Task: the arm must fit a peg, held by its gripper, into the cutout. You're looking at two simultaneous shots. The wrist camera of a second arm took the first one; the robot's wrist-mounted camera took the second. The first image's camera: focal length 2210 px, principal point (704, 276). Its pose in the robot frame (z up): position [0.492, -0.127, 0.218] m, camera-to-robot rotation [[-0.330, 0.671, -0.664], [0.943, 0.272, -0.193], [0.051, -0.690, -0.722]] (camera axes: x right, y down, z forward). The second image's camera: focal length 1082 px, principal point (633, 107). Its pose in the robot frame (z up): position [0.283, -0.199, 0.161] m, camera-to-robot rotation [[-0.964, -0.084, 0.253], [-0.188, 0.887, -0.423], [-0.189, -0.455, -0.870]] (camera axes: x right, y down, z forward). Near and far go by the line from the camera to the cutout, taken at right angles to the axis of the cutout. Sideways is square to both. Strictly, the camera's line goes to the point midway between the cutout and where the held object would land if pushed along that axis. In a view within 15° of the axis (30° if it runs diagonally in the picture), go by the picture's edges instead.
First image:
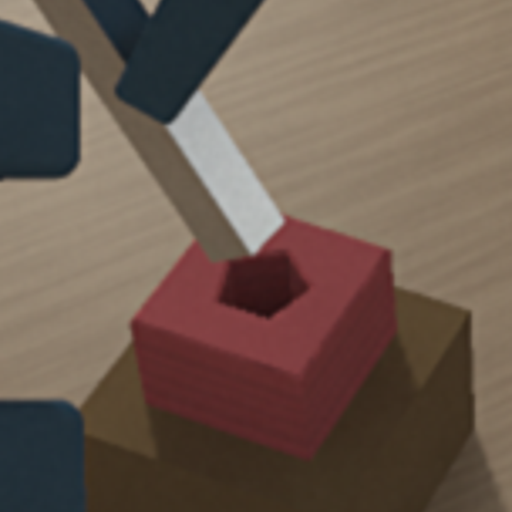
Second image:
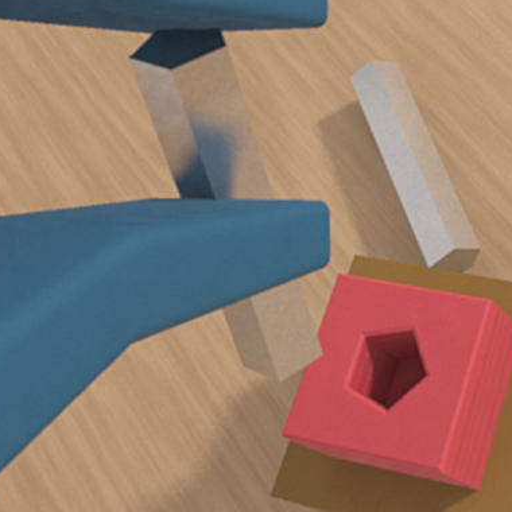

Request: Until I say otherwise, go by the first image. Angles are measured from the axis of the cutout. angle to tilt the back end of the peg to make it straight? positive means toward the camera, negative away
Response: +18°

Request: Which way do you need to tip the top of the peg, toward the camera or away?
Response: toward
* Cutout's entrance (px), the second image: (386, 366)
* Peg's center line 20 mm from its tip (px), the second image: (238, 215)
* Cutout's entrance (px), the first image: (262, 282)
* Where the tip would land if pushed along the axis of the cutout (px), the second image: (337, 380)
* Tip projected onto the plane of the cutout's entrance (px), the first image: (258, 325)
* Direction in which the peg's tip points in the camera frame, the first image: [0.40, 0.75, 0.53]

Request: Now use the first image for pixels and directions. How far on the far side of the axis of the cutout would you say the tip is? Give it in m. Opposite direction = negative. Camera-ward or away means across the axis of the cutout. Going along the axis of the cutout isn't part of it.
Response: -0.0064

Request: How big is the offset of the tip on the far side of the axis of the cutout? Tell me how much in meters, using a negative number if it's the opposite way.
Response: -0.0064

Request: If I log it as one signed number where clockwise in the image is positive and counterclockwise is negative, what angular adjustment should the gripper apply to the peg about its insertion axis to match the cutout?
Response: 7°

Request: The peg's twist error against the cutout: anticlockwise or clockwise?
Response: The twist error is anticlockwise.
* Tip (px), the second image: (284, 351)
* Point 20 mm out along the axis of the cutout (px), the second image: (314, 320)

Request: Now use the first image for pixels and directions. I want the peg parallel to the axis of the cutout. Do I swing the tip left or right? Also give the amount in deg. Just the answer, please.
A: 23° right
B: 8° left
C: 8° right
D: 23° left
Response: D
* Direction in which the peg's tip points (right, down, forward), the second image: [0.05, 0.82, 0.57]
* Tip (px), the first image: (246, 236)
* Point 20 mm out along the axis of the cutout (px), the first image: (244, 152)
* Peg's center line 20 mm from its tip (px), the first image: (145, 85)

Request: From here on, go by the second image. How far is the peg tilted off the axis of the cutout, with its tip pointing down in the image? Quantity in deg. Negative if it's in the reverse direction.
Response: +28
